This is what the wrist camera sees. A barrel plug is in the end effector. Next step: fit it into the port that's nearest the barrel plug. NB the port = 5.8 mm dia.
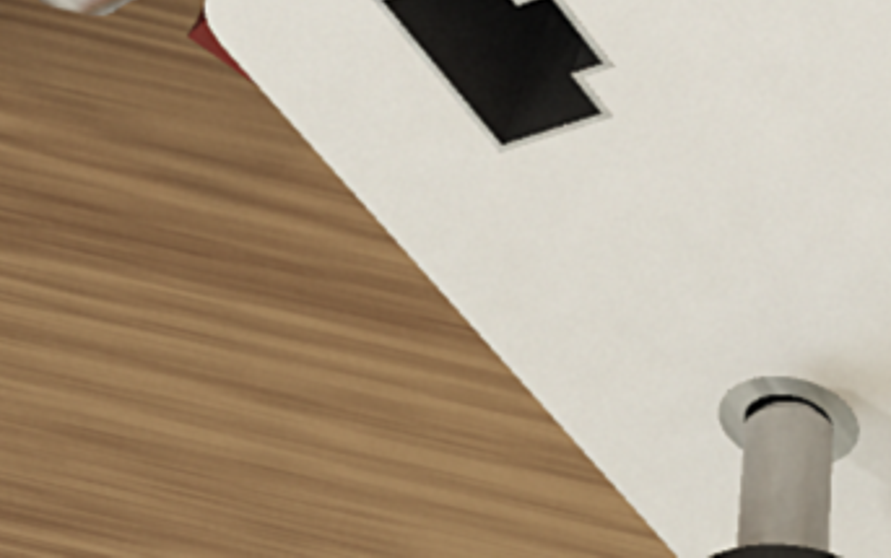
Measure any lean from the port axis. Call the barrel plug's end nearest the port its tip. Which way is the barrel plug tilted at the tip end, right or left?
Left
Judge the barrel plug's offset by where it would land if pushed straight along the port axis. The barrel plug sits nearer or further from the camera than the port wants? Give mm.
Nearer, 3.3 mm.
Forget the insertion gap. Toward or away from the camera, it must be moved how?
Away from the camera
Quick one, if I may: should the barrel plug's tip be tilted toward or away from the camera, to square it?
Away
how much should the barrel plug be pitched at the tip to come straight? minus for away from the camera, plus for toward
-7°
